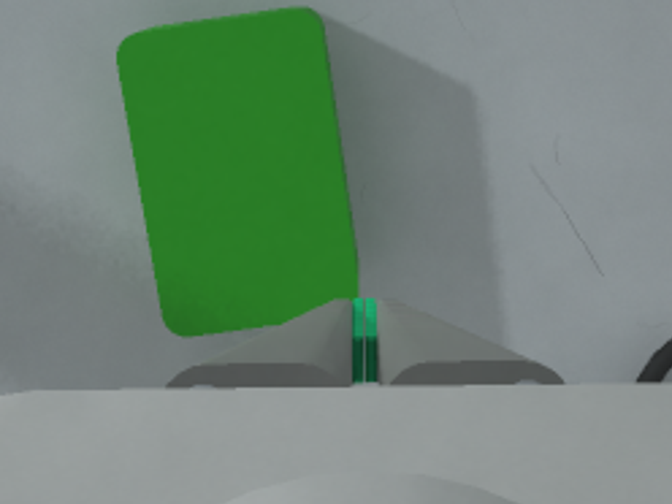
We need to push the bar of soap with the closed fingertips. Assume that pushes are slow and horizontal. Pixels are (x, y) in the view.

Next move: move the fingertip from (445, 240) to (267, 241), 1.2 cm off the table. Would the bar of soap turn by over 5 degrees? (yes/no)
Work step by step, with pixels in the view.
In the view, it goes mostly left.
The center of mass is at (244, 168).
The push's line passes below the center of mass.
Pushing left, below the center of mass, turns it clockwise.
Answer: yes
